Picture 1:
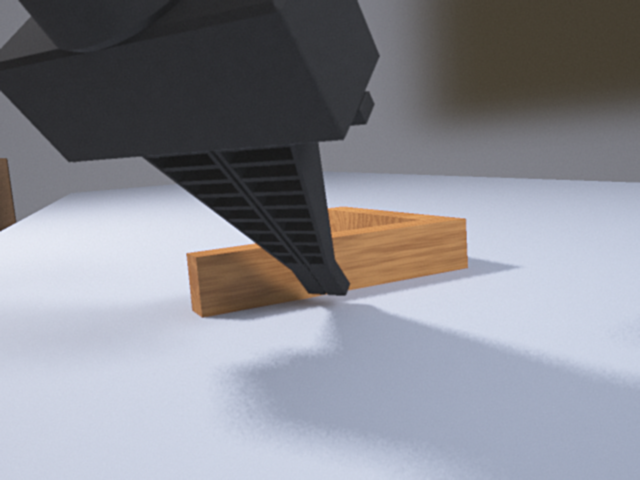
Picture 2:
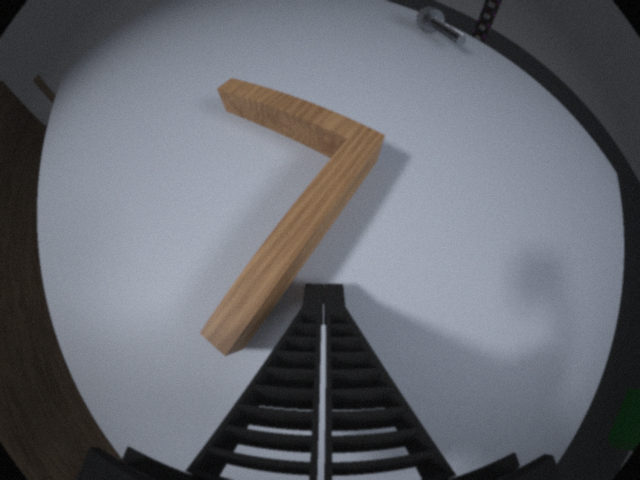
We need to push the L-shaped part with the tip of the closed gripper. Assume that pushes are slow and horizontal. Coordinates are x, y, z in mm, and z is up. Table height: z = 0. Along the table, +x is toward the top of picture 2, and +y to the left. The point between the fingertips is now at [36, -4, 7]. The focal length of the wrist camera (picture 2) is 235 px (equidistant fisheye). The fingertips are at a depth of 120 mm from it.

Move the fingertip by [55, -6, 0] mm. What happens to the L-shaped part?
It slides along with almost no turn.
